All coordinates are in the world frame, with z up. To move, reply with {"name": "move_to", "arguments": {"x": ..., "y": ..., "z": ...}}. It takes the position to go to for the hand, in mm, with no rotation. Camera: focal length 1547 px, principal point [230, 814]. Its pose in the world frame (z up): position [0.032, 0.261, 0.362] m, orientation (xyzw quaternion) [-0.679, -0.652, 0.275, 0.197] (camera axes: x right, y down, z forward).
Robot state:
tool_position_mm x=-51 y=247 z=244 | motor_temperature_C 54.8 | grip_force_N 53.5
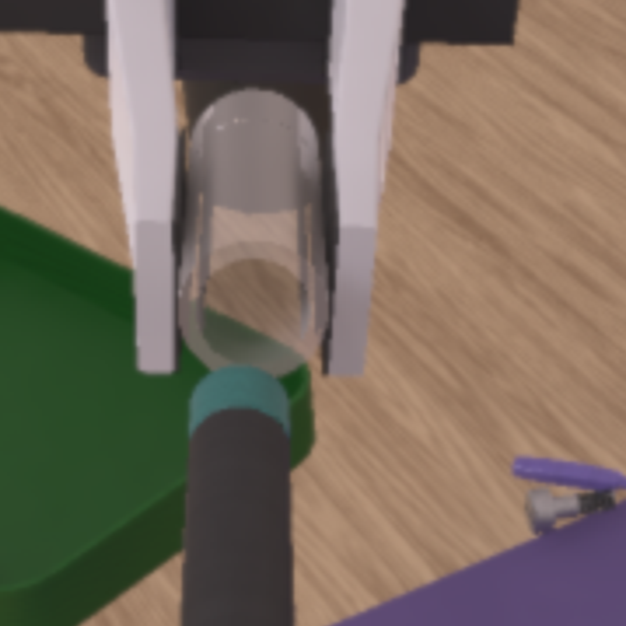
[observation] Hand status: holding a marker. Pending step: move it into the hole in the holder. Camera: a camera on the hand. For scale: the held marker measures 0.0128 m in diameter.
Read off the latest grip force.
53.5 N
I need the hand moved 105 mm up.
{"name": "move_to", "arguments": {"x": -51, "y": 247, "z": 349}}
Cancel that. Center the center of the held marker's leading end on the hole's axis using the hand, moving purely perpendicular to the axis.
{"name": "move_to", "arguments": {"x": -51, "y": 249, "z": 245}}
